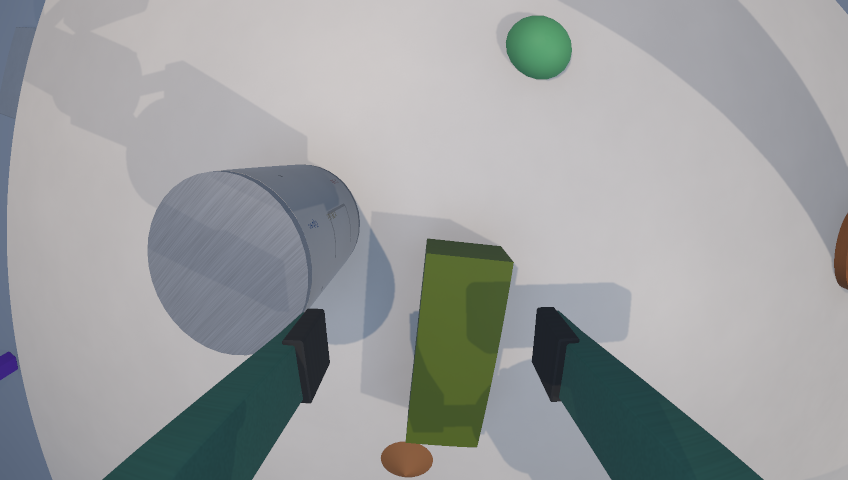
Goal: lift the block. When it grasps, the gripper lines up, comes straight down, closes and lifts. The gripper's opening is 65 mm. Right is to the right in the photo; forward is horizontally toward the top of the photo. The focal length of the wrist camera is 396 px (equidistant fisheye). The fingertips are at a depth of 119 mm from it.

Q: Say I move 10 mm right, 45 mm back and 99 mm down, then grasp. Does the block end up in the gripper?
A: Yes.

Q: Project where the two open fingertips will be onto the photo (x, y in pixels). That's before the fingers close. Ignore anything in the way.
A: (391, 333) and (502, 331)

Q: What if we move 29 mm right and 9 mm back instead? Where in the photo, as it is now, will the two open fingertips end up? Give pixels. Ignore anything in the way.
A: (419, 364) and (611, 354)

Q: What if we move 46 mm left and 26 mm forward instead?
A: (193, 255) and (386, 255)

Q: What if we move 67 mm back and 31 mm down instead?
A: (358, 436) and (500, 435)

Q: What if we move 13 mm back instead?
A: (331, 372) and (529, 371)

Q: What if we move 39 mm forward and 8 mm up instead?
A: (311, 216) and (551, 214)

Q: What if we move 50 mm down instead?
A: (355, 287) and (505, 286)

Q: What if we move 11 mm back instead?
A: (330, 366) and (530, 364)

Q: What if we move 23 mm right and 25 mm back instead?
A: (400, 404) and (587, 395)
